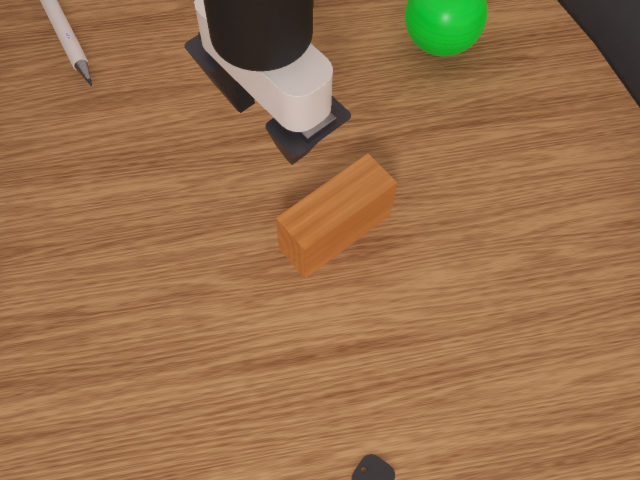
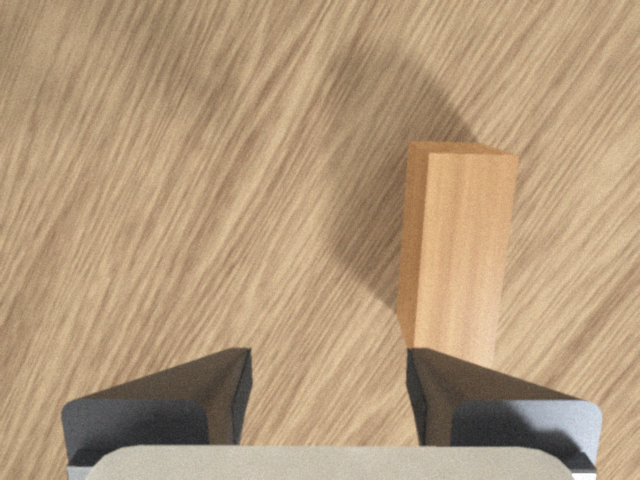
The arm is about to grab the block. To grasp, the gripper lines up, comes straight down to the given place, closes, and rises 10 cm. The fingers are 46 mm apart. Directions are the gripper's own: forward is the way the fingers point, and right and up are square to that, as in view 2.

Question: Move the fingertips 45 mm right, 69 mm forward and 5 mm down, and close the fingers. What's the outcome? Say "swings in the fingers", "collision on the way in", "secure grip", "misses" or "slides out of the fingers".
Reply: secure grip
